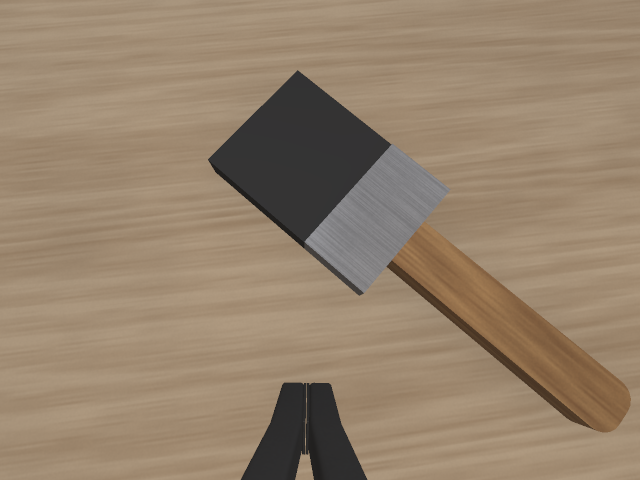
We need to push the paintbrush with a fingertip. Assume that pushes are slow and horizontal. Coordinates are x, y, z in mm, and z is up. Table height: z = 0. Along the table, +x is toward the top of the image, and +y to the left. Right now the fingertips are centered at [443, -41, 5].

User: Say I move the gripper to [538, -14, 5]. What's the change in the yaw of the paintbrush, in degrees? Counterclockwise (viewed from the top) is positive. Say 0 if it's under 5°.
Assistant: -14

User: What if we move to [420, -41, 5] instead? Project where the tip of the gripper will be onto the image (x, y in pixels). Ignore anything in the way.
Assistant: [306, 472]
